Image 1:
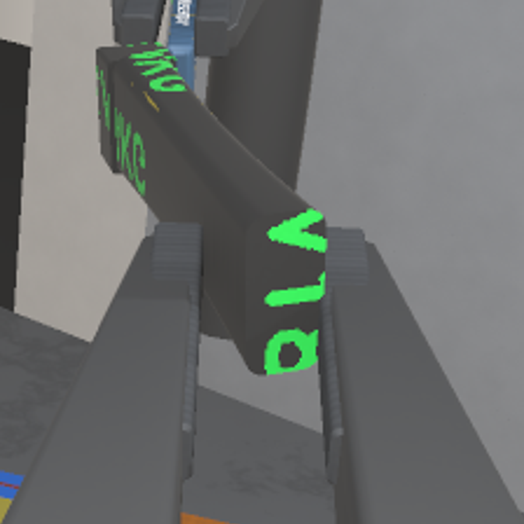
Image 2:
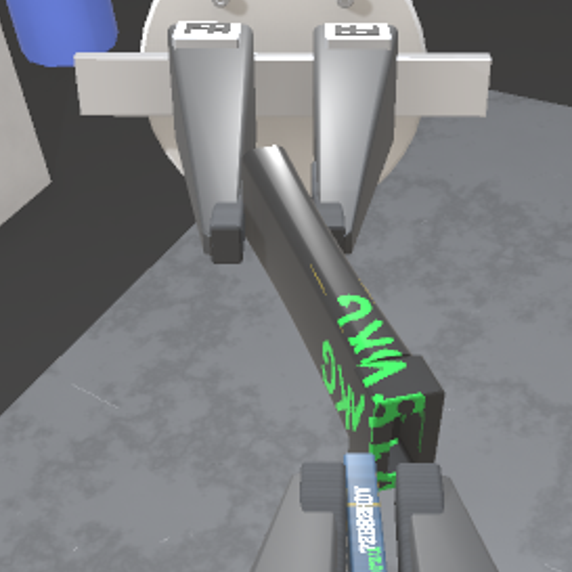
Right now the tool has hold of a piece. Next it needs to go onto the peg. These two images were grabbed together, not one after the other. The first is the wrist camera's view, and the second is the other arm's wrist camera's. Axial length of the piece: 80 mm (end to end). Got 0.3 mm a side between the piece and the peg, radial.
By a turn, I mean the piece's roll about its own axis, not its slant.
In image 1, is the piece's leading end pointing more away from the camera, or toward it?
away
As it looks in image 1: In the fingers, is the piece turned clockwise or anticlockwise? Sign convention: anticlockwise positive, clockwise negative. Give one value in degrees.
2
